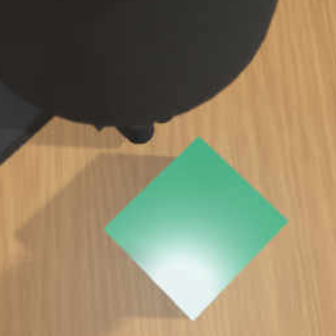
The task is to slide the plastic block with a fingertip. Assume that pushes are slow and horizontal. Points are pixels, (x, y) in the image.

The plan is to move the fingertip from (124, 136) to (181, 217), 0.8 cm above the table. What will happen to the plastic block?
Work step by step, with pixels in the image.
In the image, it goes mostly down.
The center of mass is at (194, 230).
The push's line passes through the center of mass.
Pushing down, through the center of mass, slides it with almost no turn.
Answer: It slides along with almost no turn.
